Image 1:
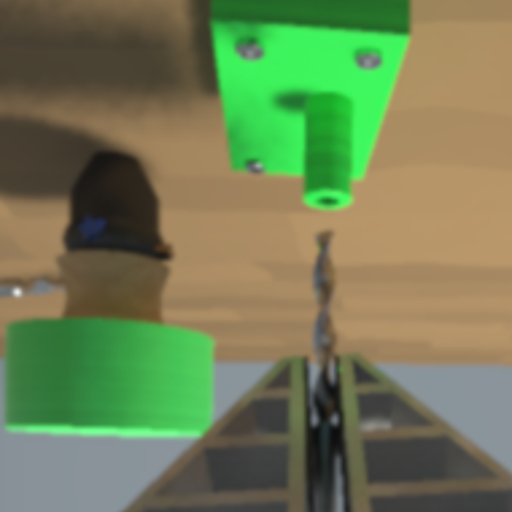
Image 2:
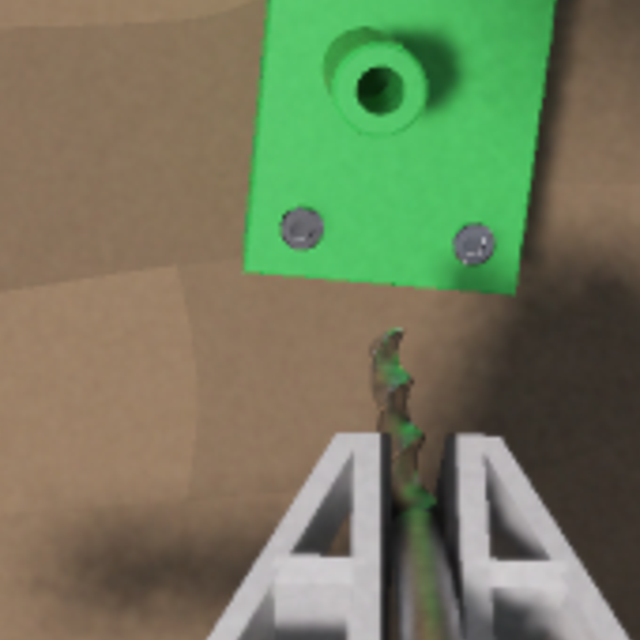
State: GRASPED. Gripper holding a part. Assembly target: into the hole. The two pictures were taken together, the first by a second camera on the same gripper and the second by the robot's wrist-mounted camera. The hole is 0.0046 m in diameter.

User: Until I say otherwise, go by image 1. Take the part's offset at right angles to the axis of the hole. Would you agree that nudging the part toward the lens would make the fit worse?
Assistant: Yes

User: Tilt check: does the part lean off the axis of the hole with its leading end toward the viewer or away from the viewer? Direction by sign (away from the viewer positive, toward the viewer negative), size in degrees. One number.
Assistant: +8.1

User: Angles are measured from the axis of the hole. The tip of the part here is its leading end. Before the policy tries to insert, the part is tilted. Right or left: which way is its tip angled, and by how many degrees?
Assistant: Left, 1.5 degrees

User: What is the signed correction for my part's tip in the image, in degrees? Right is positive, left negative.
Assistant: 1.5°

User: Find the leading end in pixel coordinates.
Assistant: [324, 233]

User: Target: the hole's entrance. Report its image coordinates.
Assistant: [327, 201]

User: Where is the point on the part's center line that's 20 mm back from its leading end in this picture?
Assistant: [324, 363]

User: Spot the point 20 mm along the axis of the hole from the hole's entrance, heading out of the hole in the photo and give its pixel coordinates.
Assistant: [324, 314]

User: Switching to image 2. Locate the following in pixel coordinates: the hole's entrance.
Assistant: [380, 90]

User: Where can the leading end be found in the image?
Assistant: [386, 341]

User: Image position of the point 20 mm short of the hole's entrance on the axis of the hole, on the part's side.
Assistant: [405, 124]

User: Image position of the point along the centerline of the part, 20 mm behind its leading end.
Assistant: [404, 460]

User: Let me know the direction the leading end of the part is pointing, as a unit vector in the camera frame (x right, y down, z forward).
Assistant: [-0.08, -0.36, 0.93]

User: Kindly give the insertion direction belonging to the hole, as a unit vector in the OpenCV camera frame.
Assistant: [-0.12, -0.22, 0.97]

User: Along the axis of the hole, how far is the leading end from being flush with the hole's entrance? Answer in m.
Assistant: 0.0116 m

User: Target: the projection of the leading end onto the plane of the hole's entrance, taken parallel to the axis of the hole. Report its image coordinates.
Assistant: [373, 304]

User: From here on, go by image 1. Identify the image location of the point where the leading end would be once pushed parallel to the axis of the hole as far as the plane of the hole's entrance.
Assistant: [326, 156]

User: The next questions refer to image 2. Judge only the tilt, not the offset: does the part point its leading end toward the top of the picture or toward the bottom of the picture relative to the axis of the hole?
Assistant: Up

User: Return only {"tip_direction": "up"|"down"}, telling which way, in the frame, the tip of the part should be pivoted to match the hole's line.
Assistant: {"tip_direction": "down"}
